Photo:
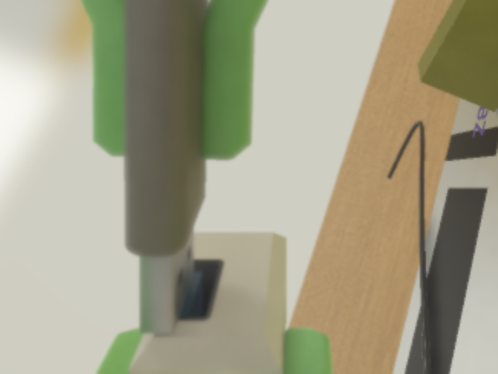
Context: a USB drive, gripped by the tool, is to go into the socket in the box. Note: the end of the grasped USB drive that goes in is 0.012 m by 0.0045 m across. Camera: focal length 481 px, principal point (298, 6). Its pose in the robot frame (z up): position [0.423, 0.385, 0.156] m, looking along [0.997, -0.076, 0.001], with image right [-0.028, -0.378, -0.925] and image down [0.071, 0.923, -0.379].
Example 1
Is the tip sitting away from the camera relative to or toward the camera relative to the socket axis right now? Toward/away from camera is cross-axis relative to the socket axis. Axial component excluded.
toward
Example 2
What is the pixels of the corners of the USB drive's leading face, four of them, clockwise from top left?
(164, 273), (194, 274), (173, 335), (138, 334)
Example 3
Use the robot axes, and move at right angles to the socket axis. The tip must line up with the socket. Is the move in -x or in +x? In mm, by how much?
+x, 3 mm
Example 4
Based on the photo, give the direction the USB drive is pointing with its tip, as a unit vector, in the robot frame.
[0.17, 0.92, -0.35]
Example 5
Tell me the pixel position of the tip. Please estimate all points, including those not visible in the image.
(168, 301)
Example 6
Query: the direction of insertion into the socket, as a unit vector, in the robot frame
[0.15, 0.91, -0.38]
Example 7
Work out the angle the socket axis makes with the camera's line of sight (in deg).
56 degrees
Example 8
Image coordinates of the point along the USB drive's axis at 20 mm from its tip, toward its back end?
(169, 164)
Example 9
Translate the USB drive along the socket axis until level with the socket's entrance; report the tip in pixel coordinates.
(168, 304)
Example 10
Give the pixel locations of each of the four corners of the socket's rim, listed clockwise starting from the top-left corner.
(189, 261), (220, 261), (205, 317), (169, 317)
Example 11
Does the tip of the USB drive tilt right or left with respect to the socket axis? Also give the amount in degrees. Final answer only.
left, 1 degree
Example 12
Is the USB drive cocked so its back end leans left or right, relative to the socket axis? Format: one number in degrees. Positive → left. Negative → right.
-1
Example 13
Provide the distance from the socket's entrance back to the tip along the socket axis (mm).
0 mm
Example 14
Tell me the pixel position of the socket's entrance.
(197, 287)
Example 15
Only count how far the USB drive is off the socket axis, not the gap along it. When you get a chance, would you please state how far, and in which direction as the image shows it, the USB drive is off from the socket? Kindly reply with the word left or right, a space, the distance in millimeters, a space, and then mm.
left 4 mm
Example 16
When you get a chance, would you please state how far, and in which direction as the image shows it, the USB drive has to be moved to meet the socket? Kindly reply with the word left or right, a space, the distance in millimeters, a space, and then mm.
right 4 mm
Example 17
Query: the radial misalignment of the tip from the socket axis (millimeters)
5 mm
